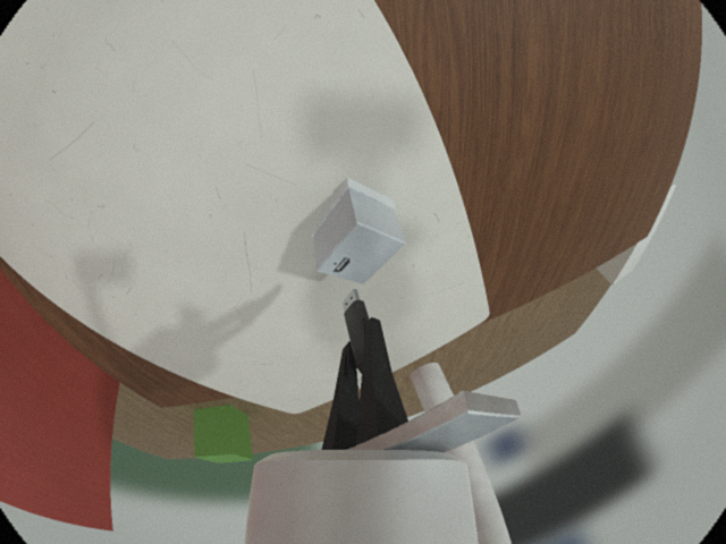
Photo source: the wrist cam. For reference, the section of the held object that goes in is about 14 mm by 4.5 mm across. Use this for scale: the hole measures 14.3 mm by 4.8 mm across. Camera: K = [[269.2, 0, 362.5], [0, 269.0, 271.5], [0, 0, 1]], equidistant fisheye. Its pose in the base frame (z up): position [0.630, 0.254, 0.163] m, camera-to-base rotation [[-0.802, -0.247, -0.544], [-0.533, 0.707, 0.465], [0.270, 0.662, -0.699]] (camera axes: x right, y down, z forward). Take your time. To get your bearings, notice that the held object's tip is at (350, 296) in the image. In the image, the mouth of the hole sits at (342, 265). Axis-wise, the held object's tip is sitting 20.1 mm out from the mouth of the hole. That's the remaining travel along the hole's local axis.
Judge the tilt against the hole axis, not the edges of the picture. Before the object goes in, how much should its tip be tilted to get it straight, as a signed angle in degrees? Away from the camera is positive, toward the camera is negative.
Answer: -4°
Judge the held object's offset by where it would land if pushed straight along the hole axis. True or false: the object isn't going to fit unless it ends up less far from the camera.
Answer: True
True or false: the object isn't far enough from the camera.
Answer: False
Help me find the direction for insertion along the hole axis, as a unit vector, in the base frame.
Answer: [0.00, -0.18, -0.98]
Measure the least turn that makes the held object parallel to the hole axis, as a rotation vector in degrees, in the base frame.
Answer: [-6, 0, 0]
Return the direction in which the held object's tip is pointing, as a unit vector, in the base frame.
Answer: [0.01, -0.08, -1.00]
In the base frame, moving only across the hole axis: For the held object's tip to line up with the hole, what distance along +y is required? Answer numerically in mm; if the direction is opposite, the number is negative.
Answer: -3
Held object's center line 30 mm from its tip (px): (361, 338)
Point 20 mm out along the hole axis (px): (346, 291)
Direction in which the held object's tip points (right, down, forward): [-0.23, -0.72, 0.66]
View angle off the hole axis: 51°
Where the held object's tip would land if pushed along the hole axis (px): (346, 270)
